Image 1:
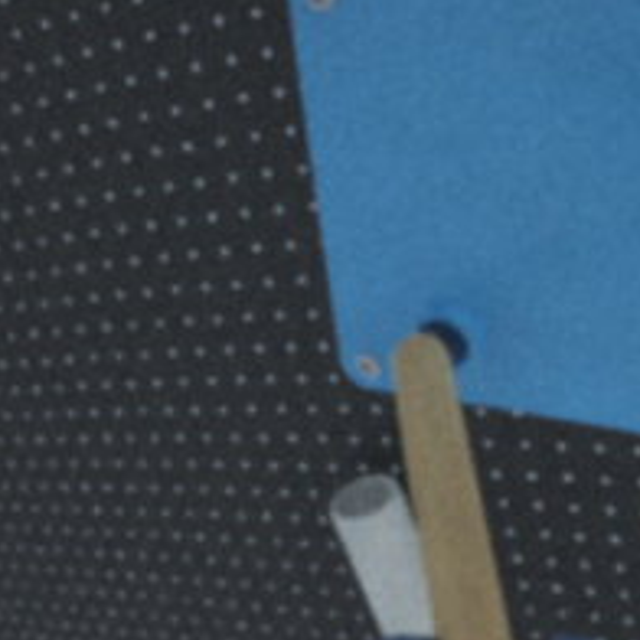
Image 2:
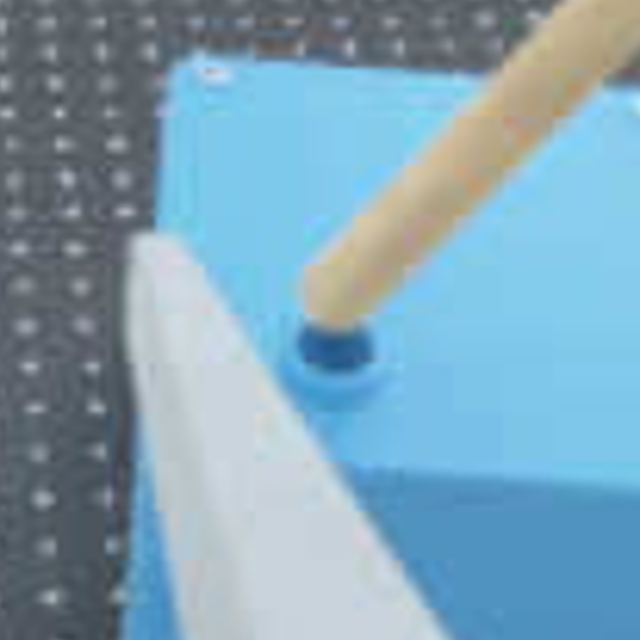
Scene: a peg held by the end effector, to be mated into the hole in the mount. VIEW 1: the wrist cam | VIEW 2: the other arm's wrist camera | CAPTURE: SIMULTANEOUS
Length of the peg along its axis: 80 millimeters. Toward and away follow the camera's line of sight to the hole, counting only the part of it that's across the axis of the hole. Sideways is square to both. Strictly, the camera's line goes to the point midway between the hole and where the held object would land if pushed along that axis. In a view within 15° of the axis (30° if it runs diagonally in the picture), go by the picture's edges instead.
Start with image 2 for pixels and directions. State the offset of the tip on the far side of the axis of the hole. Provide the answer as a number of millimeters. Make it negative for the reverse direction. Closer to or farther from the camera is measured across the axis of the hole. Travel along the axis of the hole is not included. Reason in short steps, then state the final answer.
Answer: Image 2: tip at (315, 314), hole at (334, 345)
Image 1: tip at (417, 346), hole at (440, 345)
Let g be the gap along the axis, d the offset away from image 2's camera, and s the offset to the right in image 2
s ≈ -2.6 mm
In image 2 it looks 2.9 mm out along the axis: 0.74 g + 0.67 d = 2.9
In image 1 it looks 2.1 mm out along the axis: 0.64 g - 0.68 d - 0.35 s = 2.1
Solving: g = 3.0 mm, d = 1.0 mm
=> +1.0

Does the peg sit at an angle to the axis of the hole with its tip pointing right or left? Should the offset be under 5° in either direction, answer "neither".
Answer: Left
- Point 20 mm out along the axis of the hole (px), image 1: (387, 420)
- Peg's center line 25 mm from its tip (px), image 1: (436, 449)
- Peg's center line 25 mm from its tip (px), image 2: (452, 175)
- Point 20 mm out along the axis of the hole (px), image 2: (356, 206)
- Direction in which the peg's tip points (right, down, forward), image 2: [-0.50, 0.64, 0.59]
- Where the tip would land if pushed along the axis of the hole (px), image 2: (312, 334)
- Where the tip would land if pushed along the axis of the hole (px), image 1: (425, 336)
